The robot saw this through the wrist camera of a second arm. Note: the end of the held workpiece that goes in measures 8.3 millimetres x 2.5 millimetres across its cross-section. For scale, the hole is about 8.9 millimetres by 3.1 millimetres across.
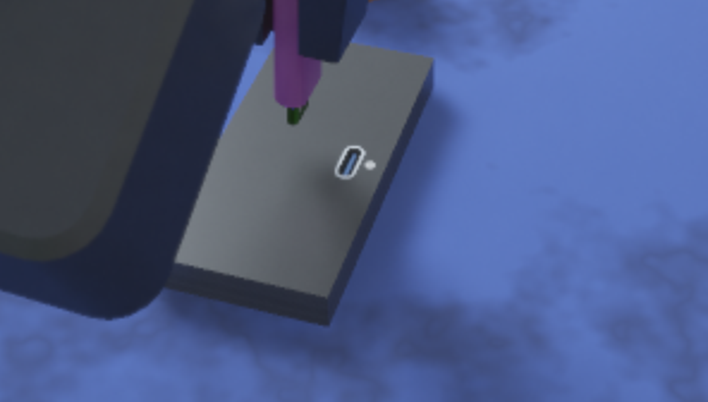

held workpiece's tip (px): (298, 113)
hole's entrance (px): (349, 162)
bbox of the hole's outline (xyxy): [337, 147, 361, 176]
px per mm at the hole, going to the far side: 3.3
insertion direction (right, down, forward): [0.03, 0.80, 0.59]
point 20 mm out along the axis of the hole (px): (347, 86)
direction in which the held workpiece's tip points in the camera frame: [-0.01, 0.79, 0.61]
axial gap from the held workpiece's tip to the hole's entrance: 8 mm
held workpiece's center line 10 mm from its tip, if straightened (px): (296, 75)
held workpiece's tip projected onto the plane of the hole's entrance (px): (299, 140)

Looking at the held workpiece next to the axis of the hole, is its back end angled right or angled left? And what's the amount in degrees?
right, 2.2°

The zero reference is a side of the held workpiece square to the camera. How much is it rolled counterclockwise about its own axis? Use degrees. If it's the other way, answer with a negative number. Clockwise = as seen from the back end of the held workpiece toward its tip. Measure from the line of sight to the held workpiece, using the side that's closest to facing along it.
-20.7

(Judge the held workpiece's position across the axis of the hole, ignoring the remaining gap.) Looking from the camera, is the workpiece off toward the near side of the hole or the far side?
Far side

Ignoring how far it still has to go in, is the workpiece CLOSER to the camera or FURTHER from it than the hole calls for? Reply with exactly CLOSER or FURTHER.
FURTHER
